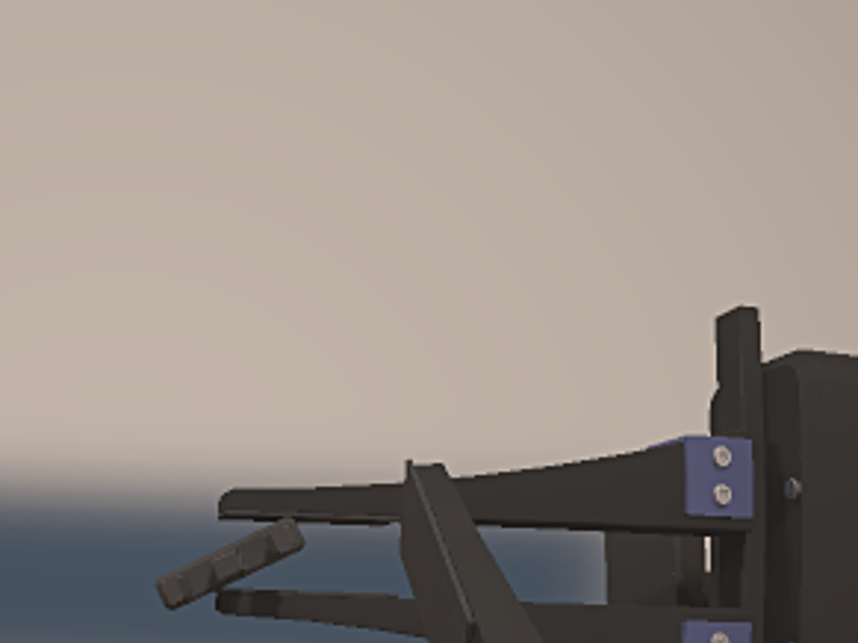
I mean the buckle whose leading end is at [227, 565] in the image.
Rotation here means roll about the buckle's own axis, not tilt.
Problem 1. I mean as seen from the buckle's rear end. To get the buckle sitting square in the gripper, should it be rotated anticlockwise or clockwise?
anticlockwise

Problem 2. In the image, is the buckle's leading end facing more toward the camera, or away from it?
toward

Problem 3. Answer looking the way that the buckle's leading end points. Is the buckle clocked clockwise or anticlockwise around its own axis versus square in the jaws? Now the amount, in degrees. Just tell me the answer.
27 deg clockwise

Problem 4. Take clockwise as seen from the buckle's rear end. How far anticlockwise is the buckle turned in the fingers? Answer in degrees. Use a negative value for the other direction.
-27
